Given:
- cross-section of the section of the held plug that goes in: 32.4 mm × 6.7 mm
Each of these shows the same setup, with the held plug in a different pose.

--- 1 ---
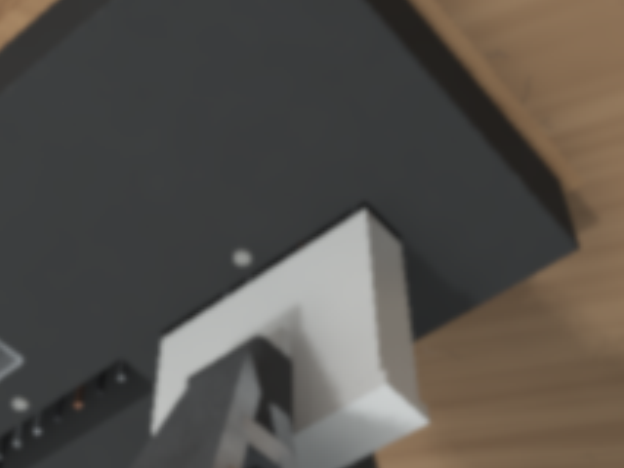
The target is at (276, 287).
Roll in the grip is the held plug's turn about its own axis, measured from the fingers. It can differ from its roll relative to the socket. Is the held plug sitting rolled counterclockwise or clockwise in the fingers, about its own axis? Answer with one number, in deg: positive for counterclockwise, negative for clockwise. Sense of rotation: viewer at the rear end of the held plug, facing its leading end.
0
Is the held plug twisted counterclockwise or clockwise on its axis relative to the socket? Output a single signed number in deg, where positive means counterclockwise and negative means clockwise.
0
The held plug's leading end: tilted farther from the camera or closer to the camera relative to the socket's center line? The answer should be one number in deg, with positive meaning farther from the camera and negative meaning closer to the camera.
0
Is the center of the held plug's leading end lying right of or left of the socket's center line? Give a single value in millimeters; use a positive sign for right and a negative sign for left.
0
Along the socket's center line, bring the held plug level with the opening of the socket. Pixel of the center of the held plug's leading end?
(276, 287)
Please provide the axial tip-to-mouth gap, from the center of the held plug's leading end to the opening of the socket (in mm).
1

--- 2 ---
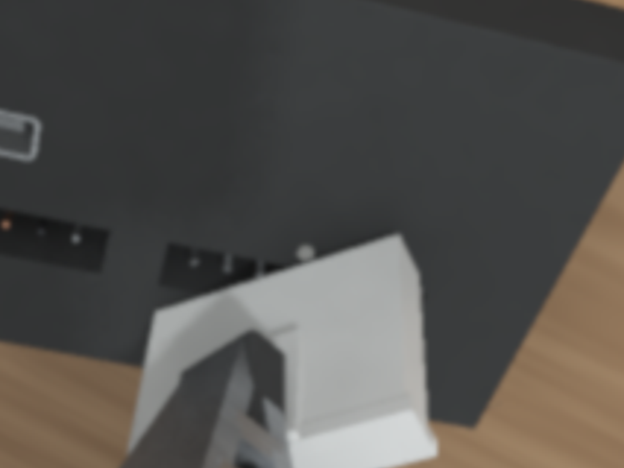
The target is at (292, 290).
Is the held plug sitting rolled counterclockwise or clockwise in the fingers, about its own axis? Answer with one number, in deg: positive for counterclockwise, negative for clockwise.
-15
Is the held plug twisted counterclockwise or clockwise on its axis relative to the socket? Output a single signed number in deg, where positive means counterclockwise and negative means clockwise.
39
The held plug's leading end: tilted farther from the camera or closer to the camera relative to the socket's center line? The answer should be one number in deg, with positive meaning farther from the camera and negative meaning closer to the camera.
1
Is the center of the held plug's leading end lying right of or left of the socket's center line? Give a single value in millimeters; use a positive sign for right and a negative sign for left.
-1
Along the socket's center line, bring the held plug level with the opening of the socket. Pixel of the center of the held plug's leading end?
(284, 279)
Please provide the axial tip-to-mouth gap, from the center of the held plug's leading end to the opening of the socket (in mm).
3

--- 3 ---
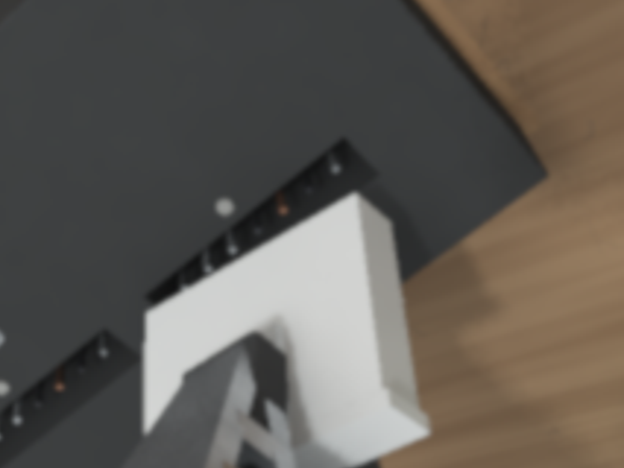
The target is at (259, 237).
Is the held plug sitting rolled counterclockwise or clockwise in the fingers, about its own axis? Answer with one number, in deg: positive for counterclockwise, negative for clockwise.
-1
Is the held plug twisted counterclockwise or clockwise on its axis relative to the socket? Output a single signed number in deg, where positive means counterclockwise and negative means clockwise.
0
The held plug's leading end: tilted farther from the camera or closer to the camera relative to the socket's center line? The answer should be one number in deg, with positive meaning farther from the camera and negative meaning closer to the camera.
-15
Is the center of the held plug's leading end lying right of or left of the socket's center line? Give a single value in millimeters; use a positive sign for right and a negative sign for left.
0
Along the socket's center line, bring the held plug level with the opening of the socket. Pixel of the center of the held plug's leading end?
(257, 238)
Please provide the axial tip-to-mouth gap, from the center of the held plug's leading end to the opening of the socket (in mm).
6

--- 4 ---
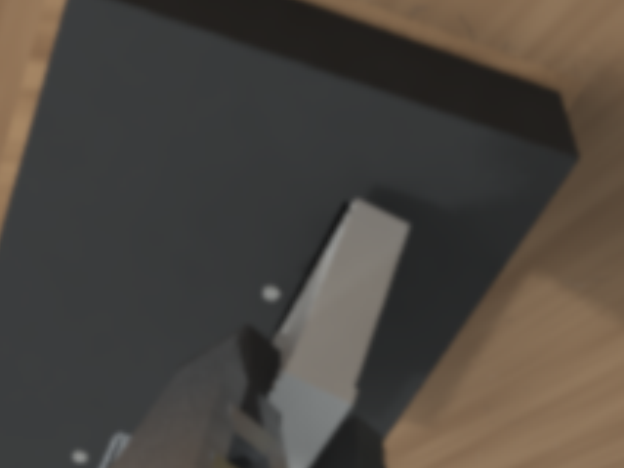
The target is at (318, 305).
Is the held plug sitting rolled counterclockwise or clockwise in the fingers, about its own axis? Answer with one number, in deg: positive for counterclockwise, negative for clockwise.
30
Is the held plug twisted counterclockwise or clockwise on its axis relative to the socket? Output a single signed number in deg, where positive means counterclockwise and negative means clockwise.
1
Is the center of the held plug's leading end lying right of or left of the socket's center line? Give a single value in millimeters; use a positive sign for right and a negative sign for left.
1
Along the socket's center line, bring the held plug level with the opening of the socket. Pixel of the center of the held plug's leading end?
(330, 283)
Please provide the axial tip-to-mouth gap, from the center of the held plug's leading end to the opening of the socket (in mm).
3

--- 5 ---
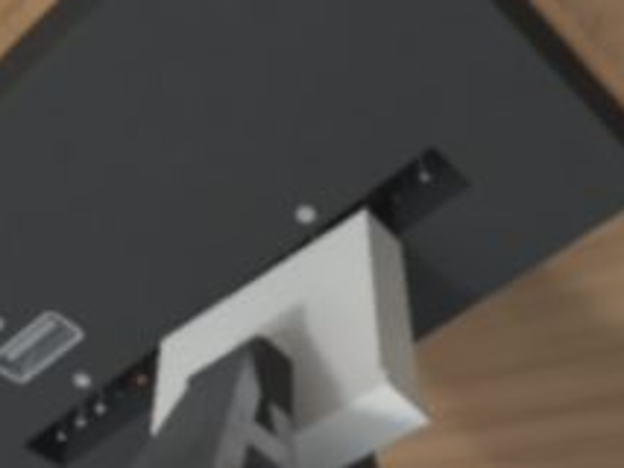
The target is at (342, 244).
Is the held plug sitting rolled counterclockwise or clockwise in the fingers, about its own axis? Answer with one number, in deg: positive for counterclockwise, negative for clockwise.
0
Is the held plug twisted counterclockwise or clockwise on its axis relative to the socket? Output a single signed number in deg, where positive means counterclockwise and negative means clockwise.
-3
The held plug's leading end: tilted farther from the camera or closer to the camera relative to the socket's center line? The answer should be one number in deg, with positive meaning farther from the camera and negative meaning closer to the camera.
0
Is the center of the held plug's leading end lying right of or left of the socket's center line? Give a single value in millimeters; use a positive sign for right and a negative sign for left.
-8
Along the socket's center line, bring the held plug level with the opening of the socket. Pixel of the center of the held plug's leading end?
(276, 291)
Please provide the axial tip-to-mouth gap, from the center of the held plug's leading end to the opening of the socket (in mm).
0

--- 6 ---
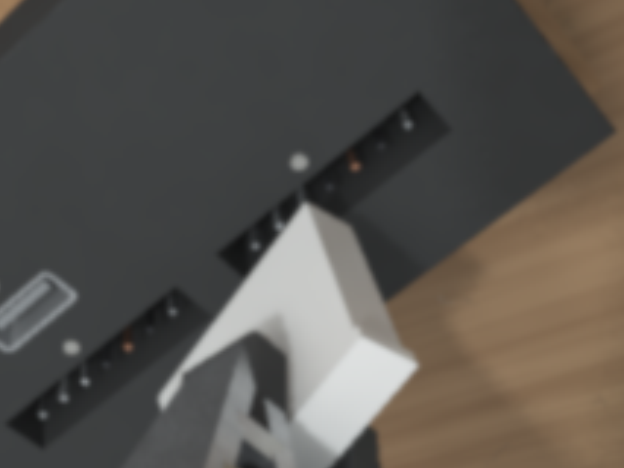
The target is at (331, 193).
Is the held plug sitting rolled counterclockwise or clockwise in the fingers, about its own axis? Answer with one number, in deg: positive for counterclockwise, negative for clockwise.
14
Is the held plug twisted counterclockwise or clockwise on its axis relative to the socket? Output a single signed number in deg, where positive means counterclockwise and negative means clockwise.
14
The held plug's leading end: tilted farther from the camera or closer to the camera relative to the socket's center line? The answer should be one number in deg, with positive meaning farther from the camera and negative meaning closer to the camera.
2
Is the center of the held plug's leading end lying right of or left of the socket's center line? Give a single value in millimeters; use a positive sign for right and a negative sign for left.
-13
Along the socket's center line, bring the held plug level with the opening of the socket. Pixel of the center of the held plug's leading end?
(243, 269)
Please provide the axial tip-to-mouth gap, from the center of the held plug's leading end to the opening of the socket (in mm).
10

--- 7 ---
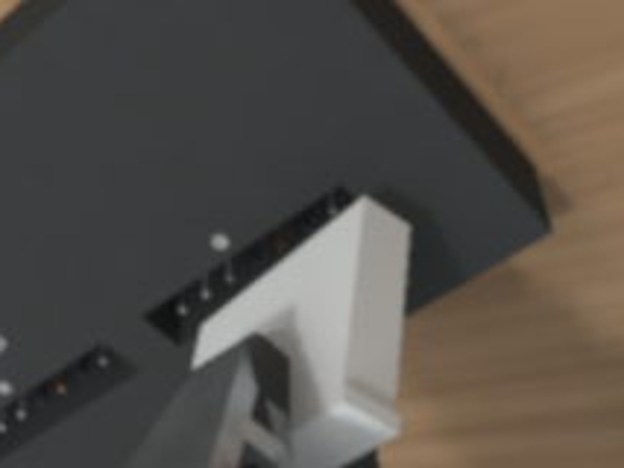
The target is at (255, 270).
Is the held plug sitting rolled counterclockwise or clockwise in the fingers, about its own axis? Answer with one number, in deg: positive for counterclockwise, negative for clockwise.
12
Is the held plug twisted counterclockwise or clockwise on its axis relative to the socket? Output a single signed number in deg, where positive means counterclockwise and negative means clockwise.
12
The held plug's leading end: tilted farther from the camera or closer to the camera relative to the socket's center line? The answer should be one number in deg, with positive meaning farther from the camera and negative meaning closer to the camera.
-8
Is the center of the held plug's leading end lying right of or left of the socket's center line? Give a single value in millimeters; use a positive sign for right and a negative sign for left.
5
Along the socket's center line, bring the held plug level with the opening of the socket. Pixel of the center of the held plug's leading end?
(298, 255)
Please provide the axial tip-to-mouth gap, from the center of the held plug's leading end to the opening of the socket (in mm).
4
